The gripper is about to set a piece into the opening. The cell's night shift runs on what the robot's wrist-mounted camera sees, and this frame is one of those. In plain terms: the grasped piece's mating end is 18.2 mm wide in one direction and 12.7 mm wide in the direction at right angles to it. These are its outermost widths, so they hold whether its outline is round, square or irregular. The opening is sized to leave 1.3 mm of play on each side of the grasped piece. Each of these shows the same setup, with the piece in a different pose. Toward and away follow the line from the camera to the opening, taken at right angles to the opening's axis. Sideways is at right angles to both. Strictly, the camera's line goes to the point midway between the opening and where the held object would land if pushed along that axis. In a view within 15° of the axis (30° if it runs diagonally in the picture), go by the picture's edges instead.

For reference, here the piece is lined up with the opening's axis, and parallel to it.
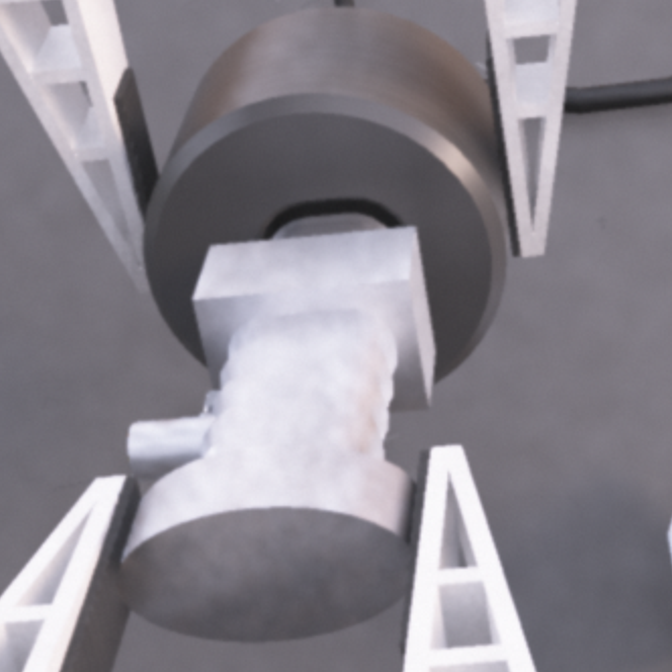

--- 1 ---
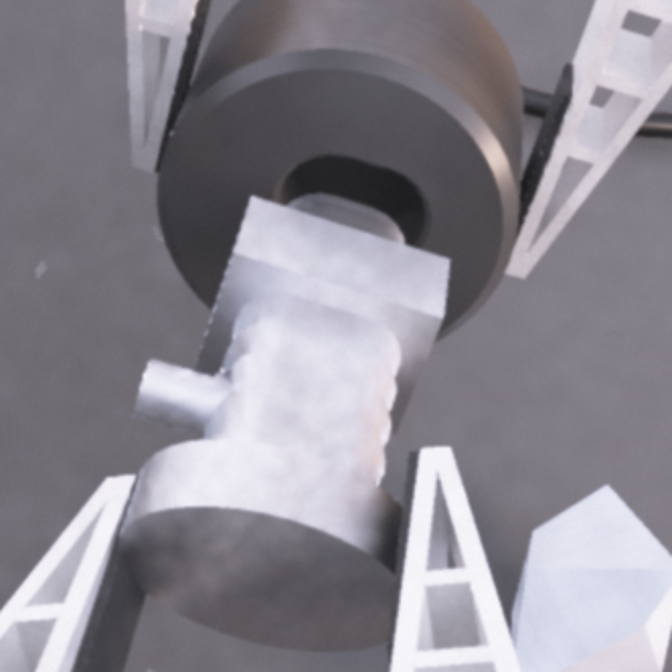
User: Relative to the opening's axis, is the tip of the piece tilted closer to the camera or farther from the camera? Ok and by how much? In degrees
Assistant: 0.0°
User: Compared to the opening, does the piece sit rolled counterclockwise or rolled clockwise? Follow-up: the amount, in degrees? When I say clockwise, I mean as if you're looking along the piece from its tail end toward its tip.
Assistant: clockwise, 2.1°
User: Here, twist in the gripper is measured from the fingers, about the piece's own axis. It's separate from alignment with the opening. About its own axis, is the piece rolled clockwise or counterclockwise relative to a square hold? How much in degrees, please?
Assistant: clockwise, 26.4°
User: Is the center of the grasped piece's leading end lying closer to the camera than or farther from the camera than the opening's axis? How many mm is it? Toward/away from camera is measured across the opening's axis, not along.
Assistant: farther, 2 mm
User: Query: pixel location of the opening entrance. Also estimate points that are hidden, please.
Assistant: (351, 212)
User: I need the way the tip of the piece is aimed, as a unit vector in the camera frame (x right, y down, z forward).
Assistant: [0.01, -0.49, 0.87]

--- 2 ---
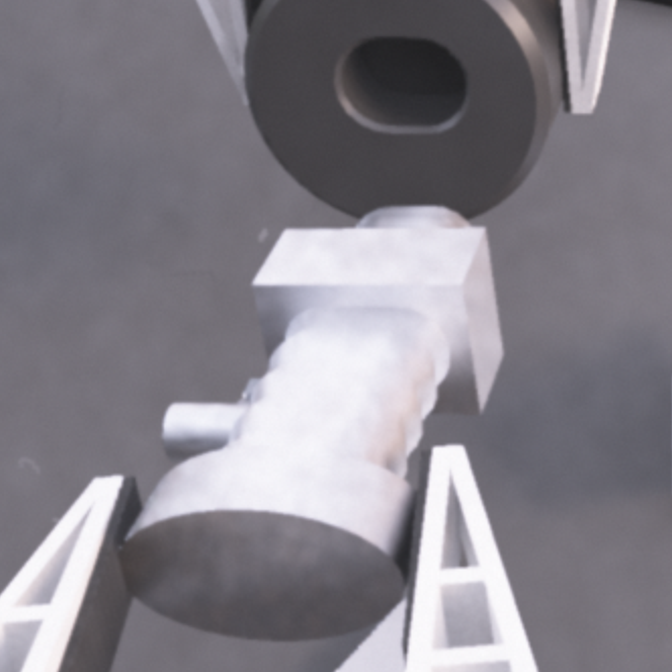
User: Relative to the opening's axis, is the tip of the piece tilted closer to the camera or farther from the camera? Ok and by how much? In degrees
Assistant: 0.0°
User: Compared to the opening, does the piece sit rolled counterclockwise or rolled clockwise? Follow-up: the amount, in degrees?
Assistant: counterclockwise, 2.9°
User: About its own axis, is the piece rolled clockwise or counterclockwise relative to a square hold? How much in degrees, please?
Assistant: counterclockwise, 0.1°
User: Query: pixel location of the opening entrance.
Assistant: (402, 85)
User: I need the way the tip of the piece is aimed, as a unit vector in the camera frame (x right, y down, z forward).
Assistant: [0.17, -0.46, 0.87]

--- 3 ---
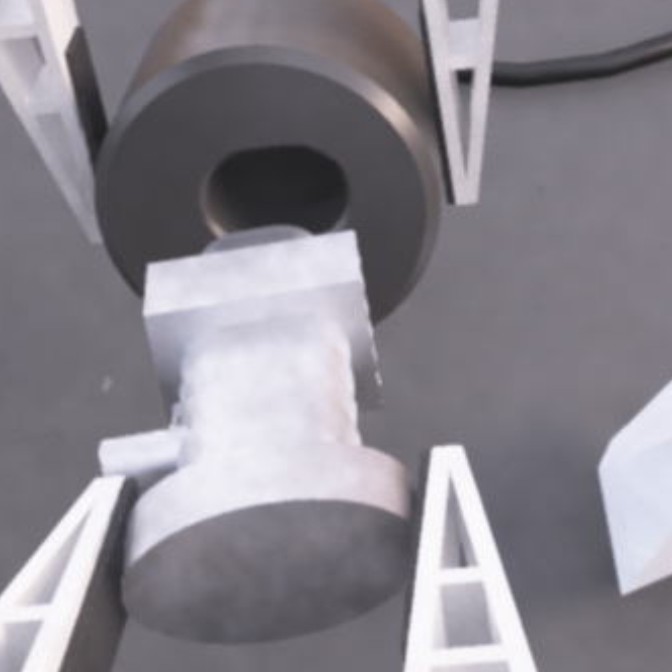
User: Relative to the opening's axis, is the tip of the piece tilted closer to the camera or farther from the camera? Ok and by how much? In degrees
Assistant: farther, 3.0°
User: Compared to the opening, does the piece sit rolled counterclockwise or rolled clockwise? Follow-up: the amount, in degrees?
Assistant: 0.0°
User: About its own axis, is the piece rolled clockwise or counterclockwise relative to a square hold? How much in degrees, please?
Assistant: 0.0°
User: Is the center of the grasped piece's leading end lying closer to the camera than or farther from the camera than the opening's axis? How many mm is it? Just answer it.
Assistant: farther, 2 mm
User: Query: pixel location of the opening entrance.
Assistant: (276, 199)
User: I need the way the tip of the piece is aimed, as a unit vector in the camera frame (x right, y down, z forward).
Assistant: [-0.16, -0.41, 0.90]

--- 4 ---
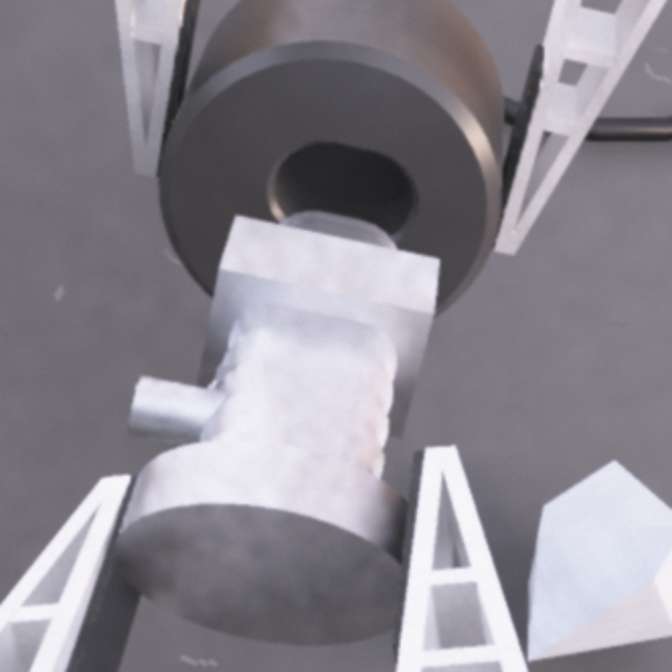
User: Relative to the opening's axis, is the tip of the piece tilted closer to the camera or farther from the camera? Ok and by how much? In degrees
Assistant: 0.0°
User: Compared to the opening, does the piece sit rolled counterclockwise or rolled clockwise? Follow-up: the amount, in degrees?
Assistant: 0.0°
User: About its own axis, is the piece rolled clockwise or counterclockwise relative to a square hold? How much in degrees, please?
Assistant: clockwise, 20.1°
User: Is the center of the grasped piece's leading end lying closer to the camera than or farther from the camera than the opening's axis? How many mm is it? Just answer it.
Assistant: closer, 1 mm
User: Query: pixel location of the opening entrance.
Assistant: (343, 196)
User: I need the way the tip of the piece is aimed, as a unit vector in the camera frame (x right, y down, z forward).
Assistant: [0.00, -0.44, 0.90]

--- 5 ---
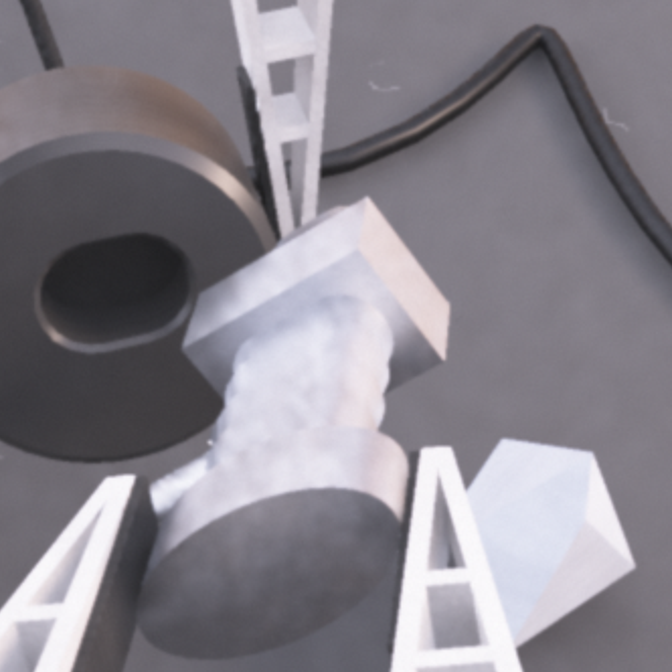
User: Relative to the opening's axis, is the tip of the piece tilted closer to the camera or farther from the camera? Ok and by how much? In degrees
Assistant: closer, 2.0°
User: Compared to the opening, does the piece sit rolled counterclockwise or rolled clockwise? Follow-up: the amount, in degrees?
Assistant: counterclockwise, 26.0°
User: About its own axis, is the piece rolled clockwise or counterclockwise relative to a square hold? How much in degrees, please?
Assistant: counterclockwise, 26.0°
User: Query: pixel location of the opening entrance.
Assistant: (116, 293)
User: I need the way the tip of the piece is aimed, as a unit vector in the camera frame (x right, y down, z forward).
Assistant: [0.00, -0.44, 0.90]

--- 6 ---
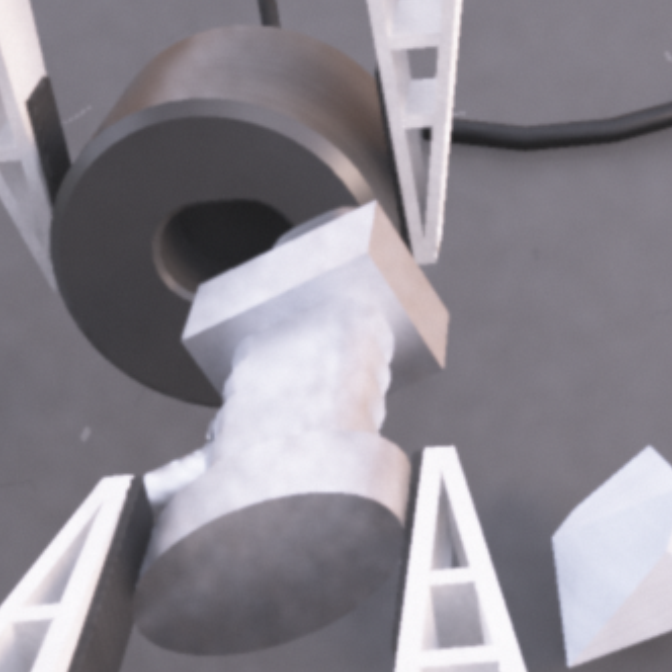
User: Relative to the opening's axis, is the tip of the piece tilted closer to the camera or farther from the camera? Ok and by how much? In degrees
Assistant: closer, 1.6°
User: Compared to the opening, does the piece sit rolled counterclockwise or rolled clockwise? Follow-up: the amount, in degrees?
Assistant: counterclockwise, 21.8°
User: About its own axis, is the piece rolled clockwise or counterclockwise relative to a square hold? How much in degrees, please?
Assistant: counterclockwise, 21.8°
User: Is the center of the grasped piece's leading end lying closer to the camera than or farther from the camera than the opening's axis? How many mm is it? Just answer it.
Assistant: closer, 12 mm
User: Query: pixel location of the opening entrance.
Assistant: (228, 252)
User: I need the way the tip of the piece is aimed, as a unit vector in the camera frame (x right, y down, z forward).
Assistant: [0.00, -0.44, 0.90]

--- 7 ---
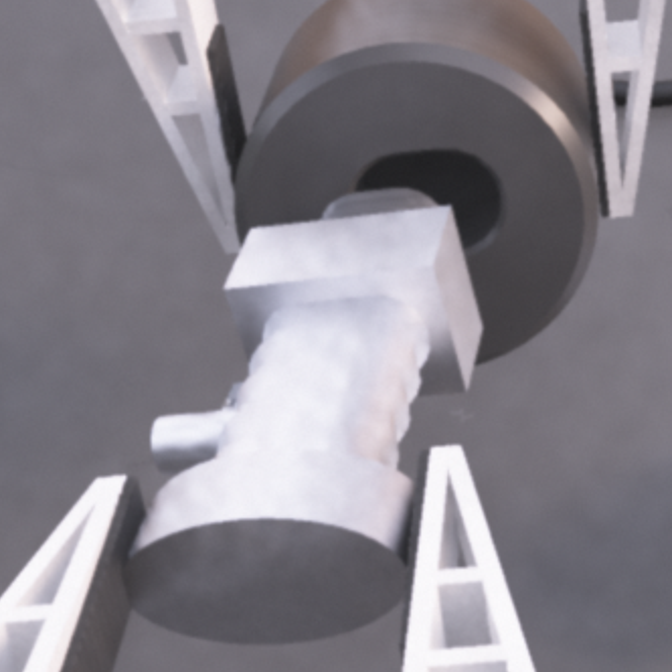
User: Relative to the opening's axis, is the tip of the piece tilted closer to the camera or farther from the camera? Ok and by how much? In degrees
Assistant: closer, 7.7°
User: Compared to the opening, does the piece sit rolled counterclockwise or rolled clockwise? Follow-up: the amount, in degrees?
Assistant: counterclockwise, 4.9°
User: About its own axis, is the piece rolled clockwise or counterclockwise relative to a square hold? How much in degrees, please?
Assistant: counterclockwise, 5.2°
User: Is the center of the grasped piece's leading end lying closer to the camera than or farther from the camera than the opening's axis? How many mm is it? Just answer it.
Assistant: farther, 3 mm
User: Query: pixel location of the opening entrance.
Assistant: (426, 206)
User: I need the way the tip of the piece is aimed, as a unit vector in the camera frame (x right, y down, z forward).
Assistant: [0.11, -0.51, 0.85]
